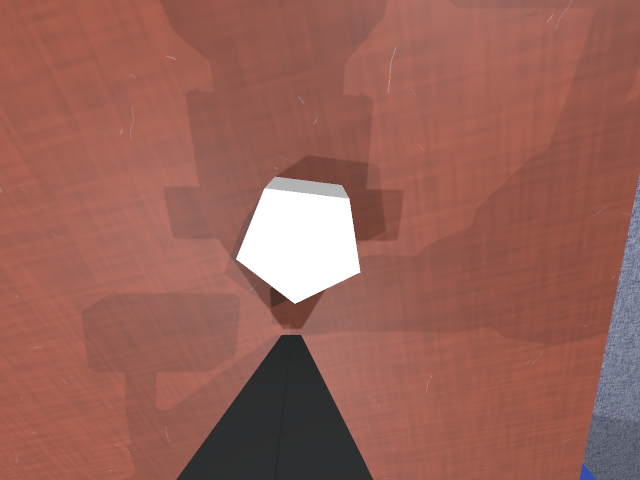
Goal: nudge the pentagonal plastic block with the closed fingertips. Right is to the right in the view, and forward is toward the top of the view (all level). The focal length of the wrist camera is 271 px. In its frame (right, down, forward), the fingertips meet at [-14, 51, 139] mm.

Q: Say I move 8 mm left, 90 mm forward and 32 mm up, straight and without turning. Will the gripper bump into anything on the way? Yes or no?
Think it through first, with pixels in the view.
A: Path of the gripper's tip: [291, 339] to [241, 164]
Height above the table: 6 mm to 38 mm
After 34 mm, a finger hits the pentagonal plastic block at [294, 302].
Answer: Yes

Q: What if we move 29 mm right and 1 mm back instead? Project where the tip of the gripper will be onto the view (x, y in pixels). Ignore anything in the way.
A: [347, 339]

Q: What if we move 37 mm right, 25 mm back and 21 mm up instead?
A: [369, 411]
